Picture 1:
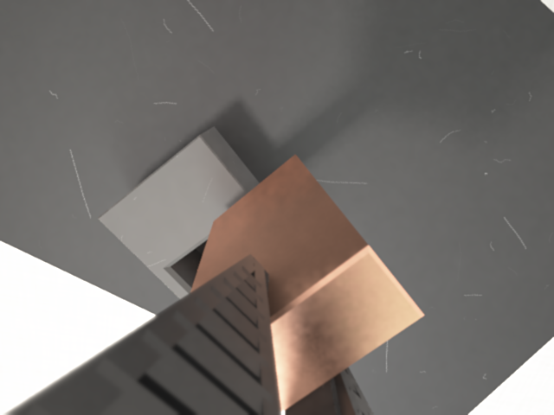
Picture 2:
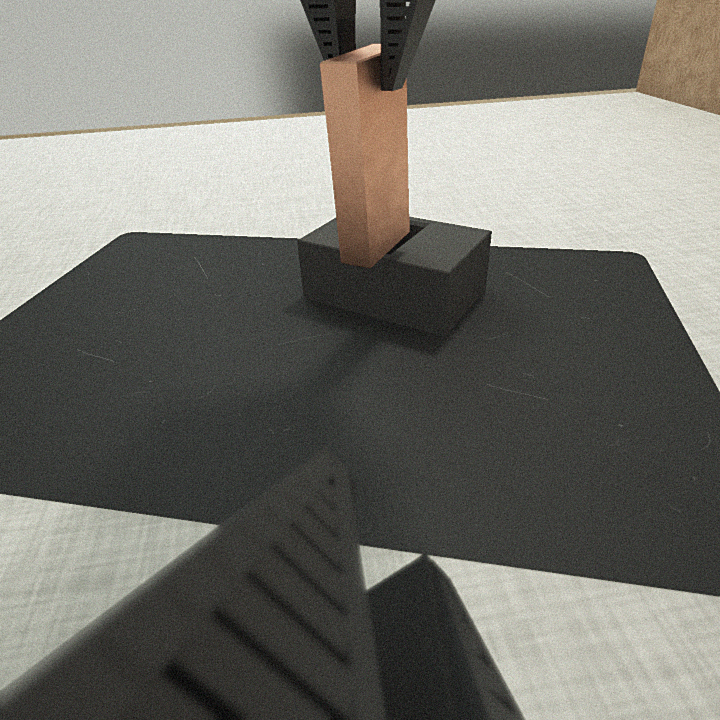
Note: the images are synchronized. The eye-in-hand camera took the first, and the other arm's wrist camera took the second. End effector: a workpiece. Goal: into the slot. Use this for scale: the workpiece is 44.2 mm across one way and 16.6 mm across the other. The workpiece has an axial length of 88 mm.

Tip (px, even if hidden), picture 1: (266, 202)
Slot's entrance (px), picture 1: (217, 255)
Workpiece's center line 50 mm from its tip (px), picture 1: (273, 256)
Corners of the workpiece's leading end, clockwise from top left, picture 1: (215, 220), (294, 156), (317, 184), (239, 245)
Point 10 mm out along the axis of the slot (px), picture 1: (214, 266)
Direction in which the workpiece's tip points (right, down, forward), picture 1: [-0.07, -0.31, 0.95]
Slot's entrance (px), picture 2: (394, 234)
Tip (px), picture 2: (376, 247)
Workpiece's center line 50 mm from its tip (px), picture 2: (370, 147)
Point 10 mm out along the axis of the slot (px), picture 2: (394, 218)
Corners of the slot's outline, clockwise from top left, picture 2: (360, 246), (399, 219), (425, 224), (388, 252)
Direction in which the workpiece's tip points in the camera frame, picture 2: [0.07, 0.79, 0.60]
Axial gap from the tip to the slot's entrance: 8.1 mm
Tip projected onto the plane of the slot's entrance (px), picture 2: (377, 262)
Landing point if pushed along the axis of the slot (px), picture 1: (266, 196)

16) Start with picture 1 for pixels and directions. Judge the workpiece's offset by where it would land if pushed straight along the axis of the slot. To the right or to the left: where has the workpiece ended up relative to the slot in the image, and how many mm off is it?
To the right, 16.5 mm

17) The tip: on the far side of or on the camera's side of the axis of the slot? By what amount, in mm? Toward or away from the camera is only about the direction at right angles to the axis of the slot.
Camera's side, 33.3 mm

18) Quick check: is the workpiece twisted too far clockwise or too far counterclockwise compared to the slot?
counterclockwise

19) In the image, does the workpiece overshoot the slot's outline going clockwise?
No.

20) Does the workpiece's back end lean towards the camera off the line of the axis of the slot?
Yes

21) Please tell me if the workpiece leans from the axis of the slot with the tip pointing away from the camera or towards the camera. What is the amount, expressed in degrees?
Away, 2 deg

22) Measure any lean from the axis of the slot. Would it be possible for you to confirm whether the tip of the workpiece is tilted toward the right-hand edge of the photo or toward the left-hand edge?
It is tilted toward the left-hand edge.

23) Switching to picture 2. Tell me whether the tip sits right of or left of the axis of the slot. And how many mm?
Left, 9.6 mm

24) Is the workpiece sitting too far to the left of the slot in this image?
Yes

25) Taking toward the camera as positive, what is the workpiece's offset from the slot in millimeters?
35.9 mm

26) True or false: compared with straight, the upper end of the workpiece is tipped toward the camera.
True

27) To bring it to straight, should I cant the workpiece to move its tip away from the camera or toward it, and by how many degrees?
Tip toward the camera, 2°
